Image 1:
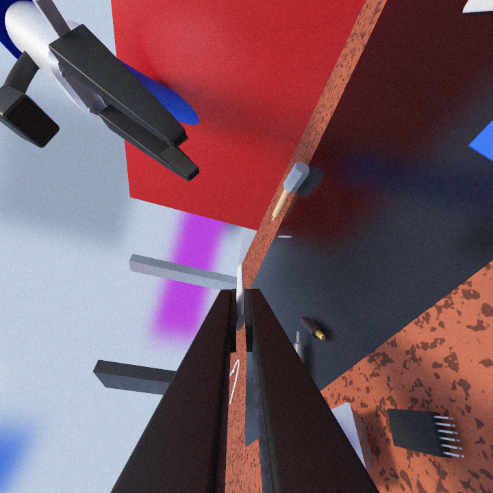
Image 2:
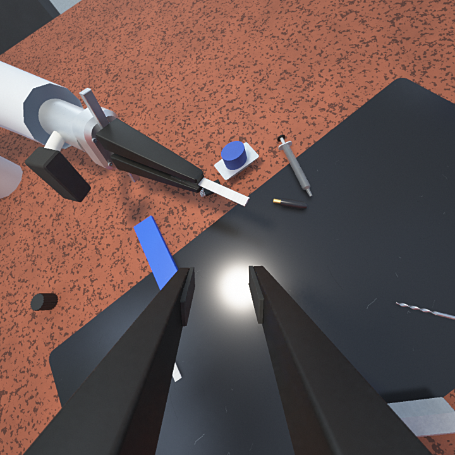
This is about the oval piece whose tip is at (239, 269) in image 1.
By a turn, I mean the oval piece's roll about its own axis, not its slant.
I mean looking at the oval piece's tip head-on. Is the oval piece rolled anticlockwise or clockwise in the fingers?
Anticlockwise

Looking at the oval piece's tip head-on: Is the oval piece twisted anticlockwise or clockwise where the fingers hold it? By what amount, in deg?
17.5° anticlockwise
